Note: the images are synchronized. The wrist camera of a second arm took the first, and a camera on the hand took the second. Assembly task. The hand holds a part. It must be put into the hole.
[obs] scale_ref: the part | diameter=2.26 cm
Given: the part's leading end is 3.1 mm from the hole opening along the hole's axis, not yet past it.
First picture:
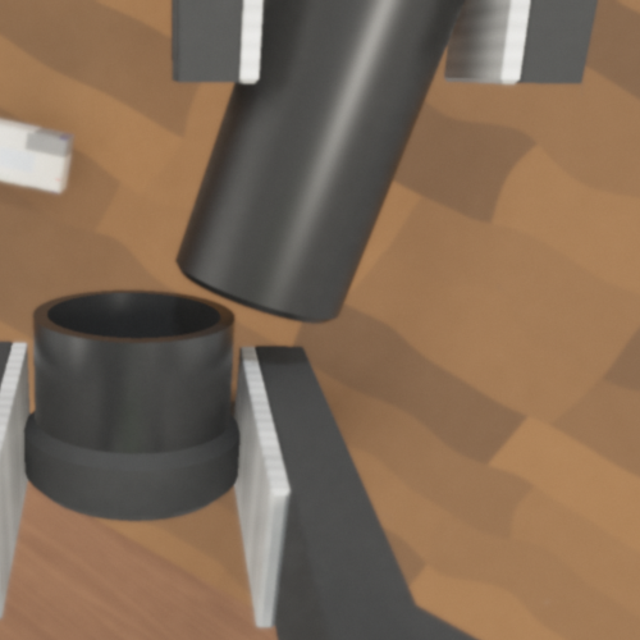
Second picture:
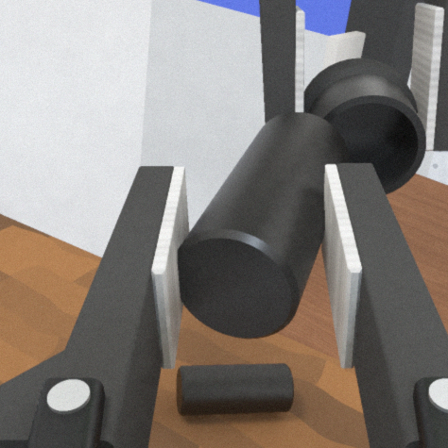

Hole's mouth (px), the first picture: (133, 313)
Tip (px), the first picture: (253, 293)
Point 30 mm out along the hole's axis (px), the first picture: (137, 81)
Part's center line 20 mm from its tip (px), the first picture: (307, 146)
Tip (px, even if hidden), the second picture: (301, 155)
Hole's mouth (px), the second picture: (368, 149)
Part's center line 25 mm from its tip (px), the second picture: (274, 208)
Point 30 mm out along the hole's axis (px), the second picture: (391, 214)
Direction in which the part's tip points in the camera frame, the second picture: [0.31, -0.47, 0.82]
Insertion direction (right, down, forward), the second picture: [0.03, -0.49, 0.87]
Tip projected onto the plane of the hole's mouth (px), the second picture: (300, 149)
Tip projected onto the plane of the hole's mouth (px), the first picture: (252, 315)

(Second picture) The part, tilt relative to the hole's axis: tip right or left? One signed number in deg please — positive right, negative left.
16

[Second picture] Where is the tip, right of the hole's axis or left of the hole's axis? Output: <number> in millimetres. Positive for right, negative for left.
-15.3

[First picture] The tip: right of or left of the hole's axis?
Right

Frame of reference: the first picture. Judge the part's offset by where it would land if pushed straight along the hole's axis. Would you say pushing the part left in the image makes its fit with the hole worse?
No

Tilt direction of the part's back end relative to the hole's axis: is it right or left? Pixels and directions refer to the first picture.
Right

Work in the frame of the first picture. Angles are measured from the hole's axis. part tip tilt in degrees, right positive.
-16
